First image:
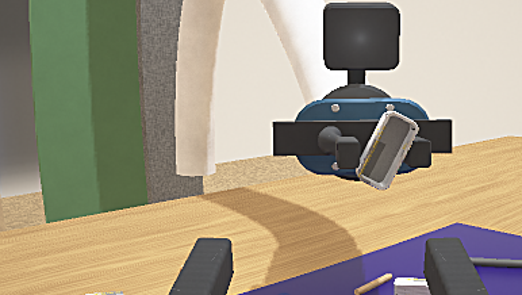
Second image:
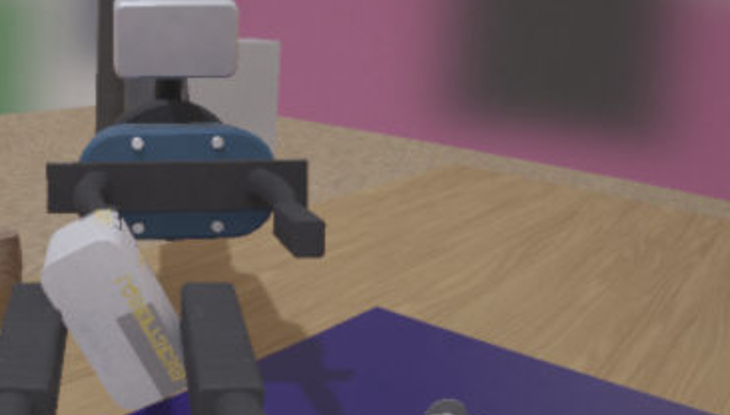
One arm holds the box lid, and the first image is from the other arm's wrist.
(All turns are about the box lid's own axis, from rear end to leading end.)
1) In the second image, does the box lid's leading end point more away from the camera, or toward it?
Away
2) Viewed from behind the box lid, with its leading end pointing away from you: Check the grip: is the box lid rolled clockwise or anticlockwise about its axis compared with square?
Anticlockwise
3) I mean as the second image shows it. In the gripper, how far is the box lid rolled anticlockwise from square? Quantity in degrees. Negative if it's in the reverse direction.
28
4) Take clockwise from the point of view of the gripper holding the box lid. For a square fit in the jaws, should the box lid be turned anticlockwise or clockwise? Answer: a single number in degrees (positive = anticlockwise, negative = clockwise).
-28
